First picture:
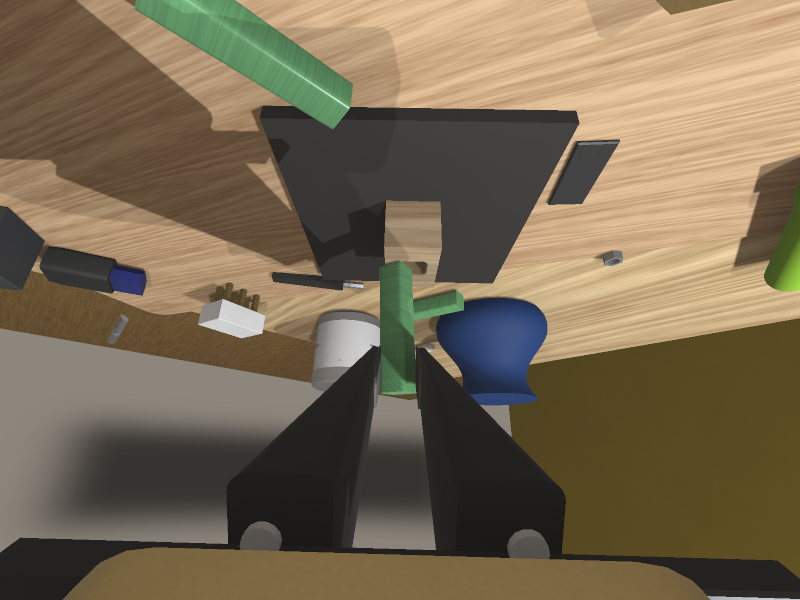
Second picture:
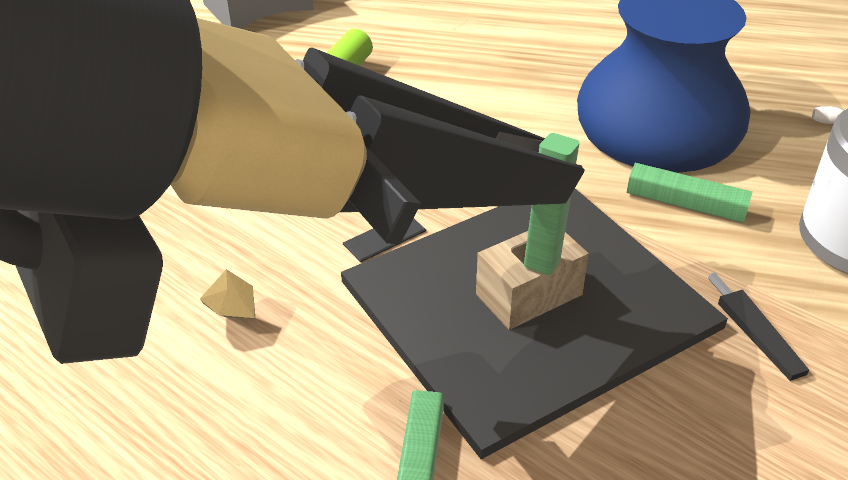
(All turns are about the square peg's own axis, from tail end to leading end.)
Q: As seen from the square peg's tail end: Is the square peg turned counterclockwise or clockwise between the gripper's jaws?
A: Counterclockwise
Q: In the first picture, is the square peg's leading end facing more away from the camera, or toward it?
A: Away
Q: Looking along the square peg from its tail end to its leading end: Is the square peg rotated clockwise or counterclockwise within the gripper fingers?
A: Counterclockwise
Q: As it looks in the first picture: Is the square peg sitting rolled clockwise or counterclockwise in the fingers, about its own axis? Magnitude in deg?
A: Counterclockwise, 29°
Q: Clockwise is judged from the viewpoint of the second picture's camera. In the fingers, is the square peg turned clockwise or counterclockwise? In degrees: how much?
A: Counterclockwise, 29°
